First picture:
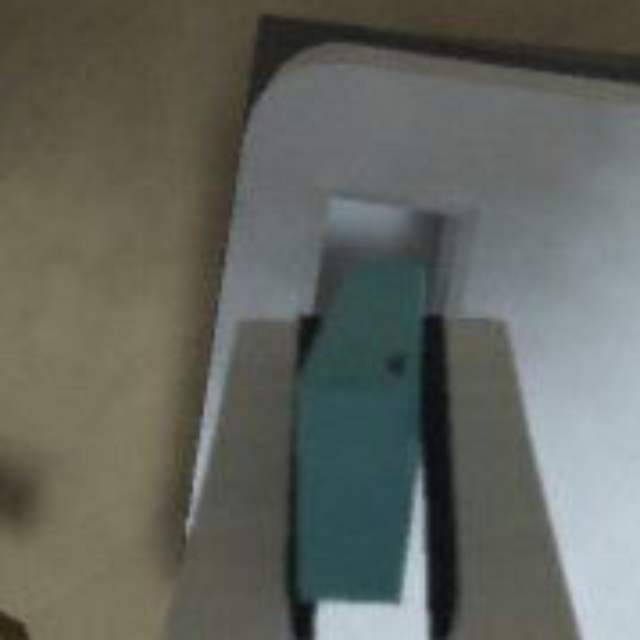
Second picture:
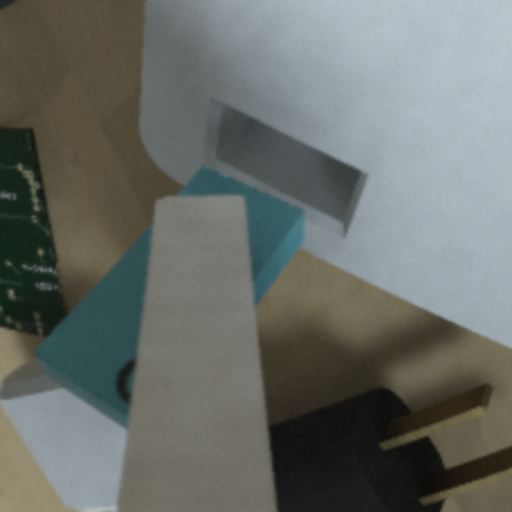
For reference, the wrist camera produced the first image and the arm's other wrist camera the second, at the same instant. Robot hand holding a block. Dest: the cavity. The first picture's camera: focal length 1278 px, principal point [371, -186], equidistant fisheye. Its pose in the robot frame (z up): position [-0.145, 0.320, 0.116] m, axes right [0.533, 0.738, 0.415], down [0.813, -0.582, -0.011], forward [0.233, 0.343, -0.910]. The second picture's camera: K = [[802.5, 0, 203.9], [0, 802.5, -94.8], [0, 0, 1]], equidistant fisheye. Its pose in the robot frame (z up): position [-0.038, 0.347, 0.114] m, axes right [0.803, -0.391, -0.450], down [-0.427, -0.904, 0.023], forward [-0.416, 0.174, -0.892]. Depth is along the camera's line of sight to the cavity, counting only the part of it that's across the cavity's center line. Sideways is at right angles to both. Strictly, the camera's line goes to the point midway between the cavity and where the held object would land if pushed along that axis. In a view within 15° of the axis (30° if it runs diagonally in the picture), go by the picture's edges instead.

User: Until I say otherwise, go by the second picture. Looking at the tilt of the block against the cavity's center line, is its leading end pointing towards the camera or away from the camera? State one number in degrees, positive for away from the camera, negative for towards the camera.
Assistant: -5
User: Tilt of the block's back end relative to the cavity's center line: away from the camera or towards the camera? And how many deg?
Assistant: 5° away
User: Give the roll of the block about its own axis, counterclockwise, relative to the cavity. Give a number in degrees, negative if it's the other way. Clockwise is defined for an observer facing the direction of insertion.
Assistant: 9
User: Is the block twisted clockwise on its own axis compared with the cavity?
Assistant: no
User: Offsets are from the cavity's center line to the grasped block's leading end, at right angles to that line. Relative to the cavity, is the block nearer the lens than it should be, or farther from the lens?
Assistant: Nearer
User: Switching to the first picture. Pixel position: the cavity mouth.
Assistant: [378, 319]
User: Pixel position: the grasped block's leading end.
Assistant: [388, 346]
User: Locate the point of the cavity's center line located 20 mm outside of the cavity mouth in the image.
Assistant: [379, 404]
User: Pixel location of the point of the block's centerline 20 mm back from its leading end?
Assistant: [366, 430]
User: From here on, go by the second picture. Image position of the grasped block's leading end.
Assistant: [254, 200]
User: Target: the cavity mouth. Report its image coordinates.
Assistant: [279, 170]
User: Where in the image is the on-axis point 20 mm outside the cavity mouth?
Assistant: [194, 279]
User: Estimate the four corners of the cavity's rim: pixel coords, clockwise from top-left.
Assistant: [218, 107], [357, 176], [338, 229], [210, 163]
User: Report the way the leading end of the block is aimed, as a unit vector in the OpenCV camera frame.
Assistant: [0.57, -0.47, 0.67]
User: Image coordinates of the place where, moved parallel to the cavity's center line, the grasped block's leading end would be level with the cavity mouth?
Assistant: [280, 166]
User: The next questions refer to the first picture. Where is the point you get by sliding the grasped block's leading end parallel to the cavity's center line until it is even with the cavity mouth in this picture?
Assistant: [387, 321]
